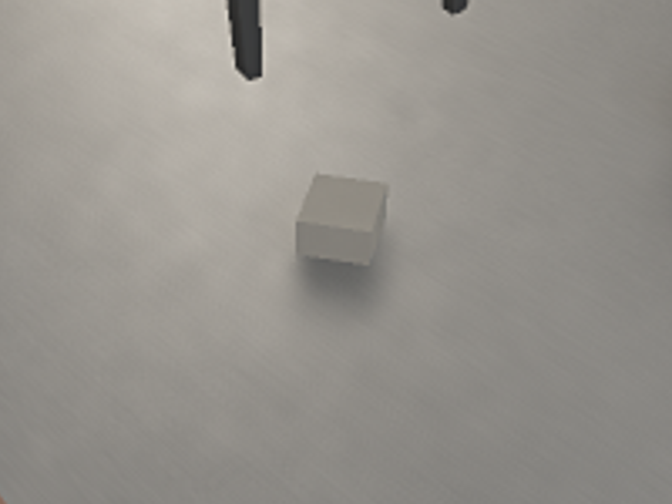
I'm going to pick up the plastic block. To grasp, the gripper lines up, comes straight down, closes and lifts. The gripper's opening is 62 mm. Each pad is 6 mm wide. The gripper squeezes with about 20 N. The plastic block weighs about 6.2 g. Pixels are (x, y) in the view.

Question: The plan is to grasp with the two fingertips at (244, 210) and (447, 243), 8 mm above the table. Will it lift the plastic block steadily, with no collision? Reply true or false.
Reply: true
